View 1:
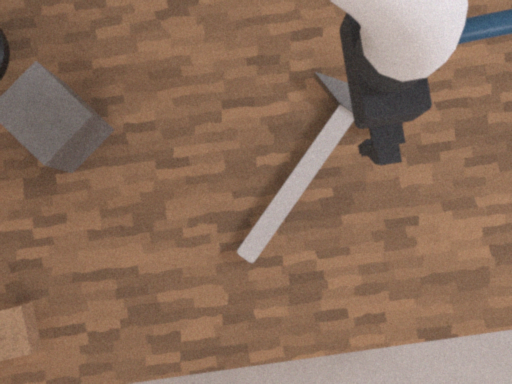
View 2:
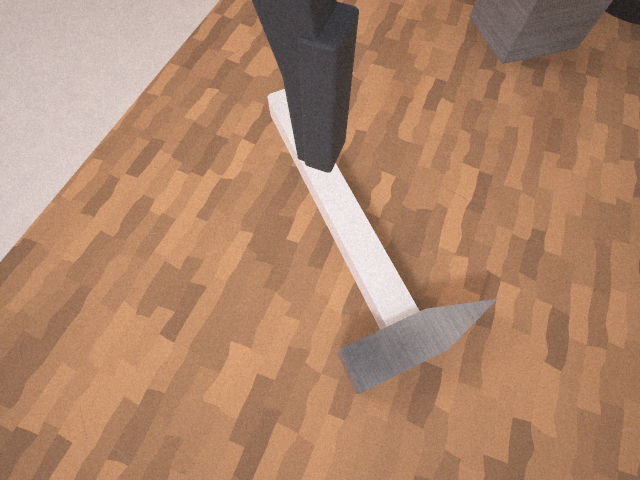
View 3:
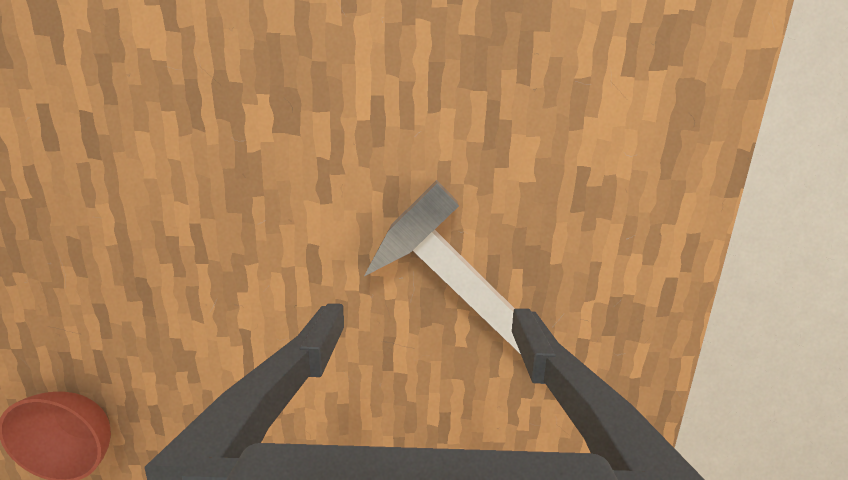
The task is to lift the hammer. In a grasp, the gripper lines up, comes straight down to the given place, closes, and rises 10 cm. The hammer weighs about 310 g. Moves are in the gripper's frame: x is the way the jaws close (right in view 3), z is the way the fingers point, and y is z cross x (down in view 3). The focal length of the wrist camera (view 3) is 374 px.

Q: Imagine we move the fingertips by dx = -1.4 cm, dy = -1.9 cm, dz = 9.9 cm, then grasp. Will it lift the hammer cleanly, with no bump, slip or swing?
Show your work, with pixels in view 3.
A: Open fingertips: (354, 226) and (465, 228)
Their height above the table: 2.6 cm
Way in: clear.
Between the pads: nothing. They close 0.4 cm short of it.
Answer: No.

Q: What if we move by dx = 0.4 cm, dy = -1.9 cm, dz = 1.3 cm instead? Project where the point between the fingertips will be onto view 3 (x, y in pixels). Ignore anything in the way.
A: (436, 270)
